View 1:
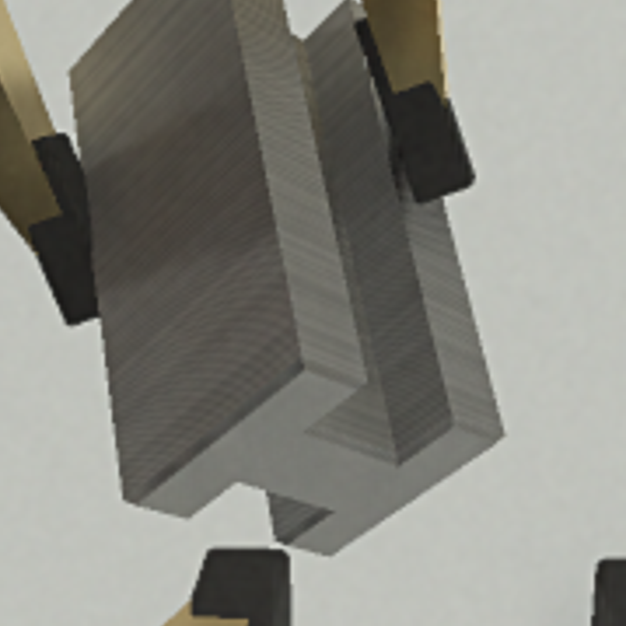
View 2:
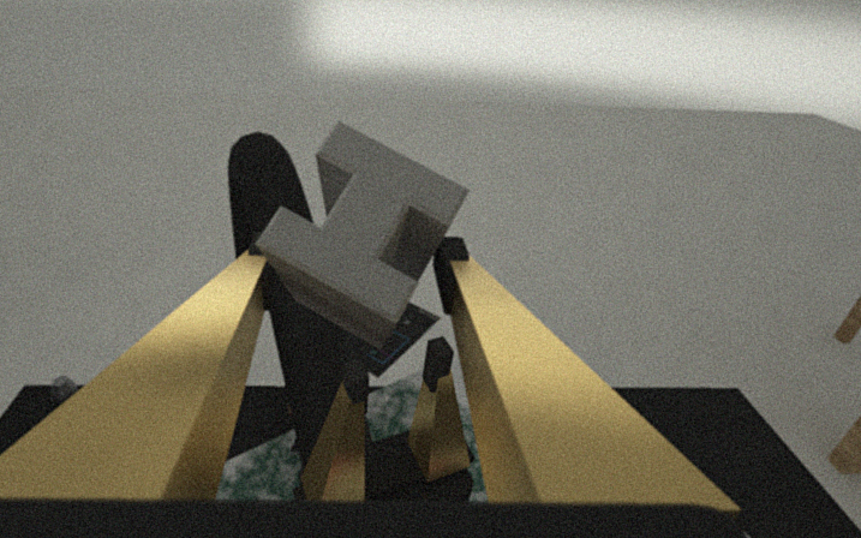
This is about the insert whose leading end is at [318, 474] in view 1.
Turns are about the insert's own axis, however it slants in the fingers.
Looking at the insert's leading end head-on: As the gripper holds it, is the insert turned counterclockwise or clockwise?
Counterclockwise
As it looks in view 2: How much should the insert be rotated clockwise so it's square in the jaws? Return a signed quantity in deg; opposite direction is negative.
-29
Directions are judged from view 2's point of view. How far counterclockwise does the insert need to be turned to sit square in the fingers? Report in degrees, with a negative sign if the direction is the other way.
+29
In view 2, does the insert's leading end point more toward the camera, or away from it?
Away
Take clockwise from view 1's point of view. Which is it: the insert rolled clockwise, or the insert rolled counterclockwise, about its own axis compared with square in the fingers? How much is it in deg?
29 degrees counterclockwise
